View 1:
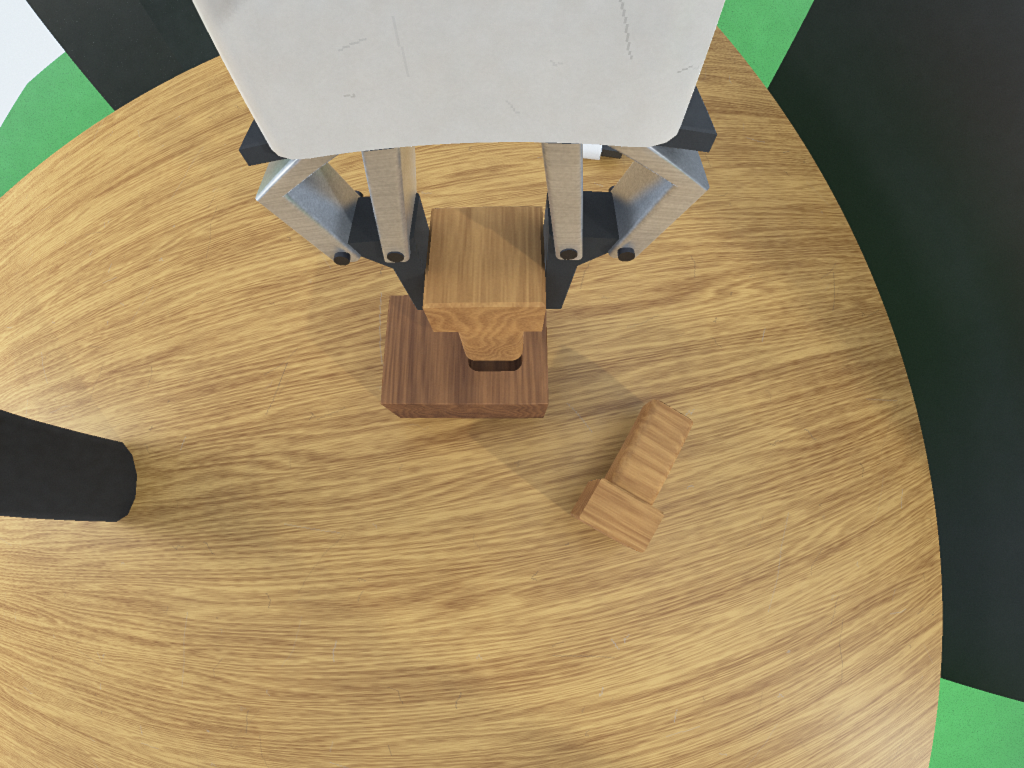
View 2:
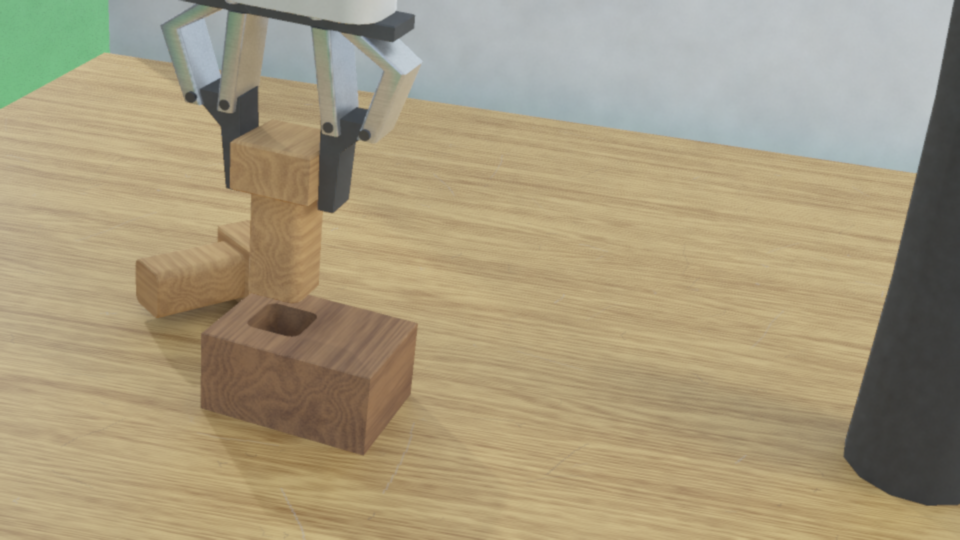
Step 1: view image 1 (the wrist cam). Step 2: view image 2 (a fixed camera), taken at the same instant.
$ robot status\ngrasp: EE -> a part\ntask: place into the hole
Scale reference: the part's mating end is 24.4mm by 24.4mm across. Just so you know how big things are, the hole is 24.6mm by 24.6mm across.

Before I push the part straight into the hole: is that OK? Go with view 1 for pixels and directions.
Yes. It's lined up and straight, so push it straight in.
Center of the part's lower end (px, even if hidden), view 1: x=493, y=333
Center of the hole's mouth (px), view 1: x=495, y=345
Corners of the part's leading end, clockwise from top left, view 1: x=467, y=309, x=520, y=308, x=521, y=359, x=466, y=359
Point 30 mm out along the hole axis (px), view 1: x=492, y=320
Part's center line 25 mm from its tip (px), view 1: x=491, y=310
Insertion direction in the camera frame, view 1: [0.00, 0.24, 0.97]
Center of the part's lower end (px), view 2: x=283, y=287
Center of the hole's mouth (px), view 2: x=282, y=319
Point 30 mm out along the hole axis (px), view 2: x=285, y=256
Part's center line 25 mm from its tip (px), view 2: x=286, y=234
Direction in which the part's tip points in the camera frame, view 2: [-0.11, 0.90, 0.42]
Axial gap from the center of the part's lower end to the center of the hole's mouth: 1.55 cm
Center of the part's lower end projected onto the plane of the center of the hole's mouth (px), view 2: x=282, y=319
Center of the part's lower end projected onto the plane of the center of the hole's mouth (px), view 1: x=495, y=345
